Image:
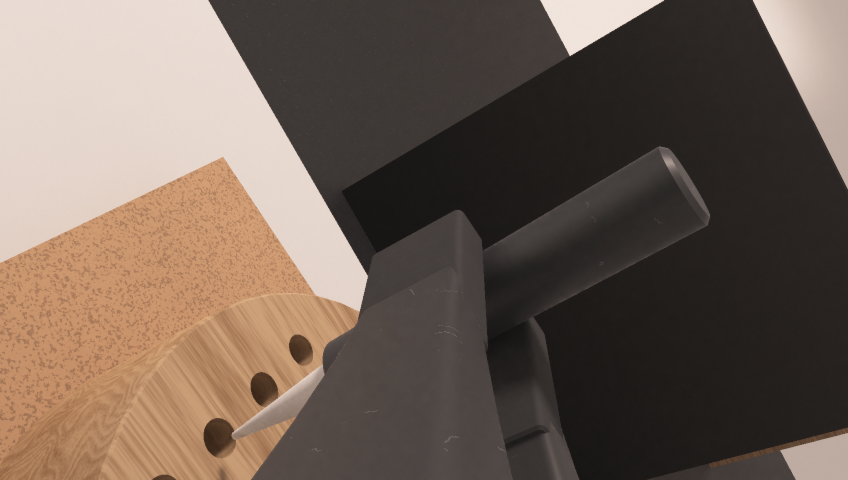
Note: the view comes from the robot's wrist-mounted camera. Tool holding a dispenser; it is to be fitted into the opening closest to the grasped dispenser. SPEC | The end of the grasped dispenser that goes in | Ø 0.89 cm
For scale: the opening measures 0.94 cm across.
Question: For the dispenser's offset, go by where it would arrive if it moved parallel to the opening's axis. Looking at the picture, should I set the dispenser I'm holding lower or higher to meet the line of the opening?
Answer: higher
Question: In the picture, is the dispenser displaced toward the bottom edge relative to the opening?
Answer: Yes
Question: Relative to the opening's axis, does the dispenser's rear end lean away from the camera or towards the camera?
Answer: Away
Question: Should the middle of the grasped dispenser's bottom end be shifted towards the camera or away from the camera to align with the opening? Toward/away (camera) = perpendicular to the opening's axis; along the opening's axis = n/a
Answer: Away
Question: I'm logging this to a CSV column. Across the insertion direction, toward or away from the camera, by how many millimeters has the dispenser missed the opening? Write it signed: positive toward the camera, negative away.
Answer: 1.6
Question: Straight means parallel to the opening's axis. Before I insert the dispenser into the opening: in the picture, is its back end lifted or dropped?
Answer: Lifted
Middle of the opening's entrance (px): (220,437)
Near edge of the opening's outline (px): (204,444)
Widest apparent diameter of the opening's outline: 41 px
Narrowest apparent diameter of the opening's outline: 32 px
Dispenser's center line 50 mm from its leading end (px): (402,342)
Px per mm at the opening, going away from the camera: 3.4
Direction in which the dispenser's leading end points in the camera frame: [-0.77, 0.48, 0.42]
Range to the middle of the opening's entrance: 17.5 cm
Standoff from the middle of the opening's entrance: 6.5 mm
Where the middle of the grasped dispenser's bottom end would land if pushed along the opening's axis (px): (216,443)
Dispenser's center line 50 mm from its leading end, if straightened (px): (407,365)
